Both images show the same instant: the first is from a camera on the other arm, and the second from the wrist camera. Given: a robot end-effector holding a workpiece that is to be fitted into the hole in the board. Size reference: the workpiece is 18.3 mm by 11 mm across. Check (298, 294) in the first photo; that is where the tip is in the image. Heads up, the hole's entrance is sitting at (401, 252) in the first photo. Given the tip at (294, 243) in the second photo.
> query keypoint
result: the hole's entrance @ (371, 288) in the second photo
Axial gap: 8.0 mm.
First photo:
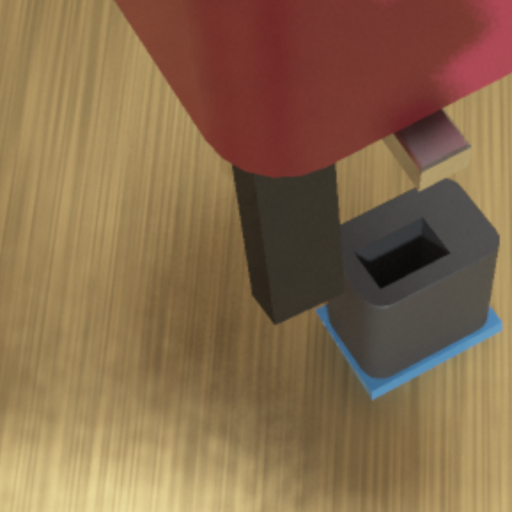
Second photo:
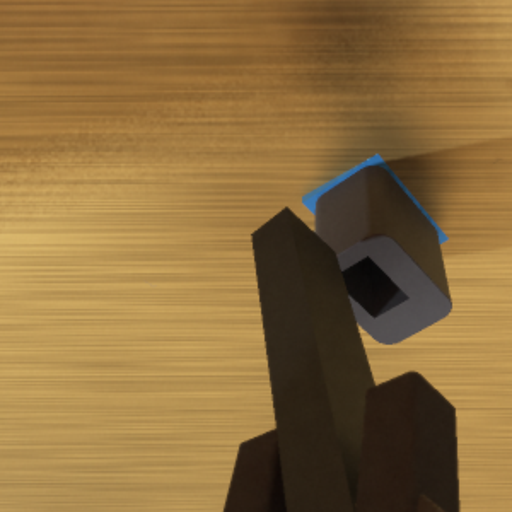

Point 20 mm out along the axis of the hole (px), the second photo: (374, 340)
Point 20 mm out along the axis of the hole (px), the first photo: (404, 202)

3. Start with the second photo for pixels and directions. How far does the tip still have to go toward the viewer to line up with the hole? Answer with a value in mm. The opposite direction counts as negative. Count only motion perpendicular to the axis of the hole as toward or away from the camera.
-21.9

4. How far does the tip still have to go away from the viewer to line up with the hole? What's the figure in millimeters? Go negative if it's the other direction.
21.9
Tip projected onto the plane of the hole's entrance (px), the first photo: (299, 312)
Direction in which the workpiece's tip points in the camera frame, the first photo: [0.06, 0.62, 0.78]

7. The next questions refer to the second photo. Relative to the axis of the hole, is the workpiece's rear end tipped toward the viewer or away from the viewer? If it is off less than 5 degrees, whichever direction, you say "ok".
ok

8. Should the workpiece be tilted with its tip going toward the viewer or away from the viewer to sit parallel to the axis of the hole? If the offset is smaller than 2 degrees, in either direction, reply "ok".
Toward
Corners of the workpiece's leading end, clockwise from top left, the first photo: (252, 295), (321, 263), (344, 292), (274, 325)

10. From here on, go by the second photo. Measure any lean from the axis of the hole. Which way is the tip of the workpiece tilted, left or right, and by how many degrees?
Left, 9.6 degrees

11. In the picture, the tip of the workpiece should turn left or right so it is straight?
right
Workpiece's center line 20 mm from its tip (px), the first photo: (291, 231)
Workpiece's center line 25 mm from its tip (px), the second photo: (308, 307)

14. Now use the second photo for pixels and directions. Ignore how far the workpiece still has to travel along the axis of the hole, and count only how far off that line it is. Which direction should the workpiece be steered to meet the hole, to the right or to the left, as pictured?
It should be steered to the right.

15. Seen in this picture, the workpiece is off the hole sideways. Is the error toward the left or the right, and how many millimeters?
Toward the left, 19.8 mm
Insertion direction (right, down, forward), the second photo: [-0.11, -0.64, 0.76]
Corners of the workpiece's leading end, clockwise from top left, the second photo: (251, 234), (286, 206), (335, 252), (301, 277)
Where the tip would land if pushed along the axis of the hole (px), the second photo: (296, 224)
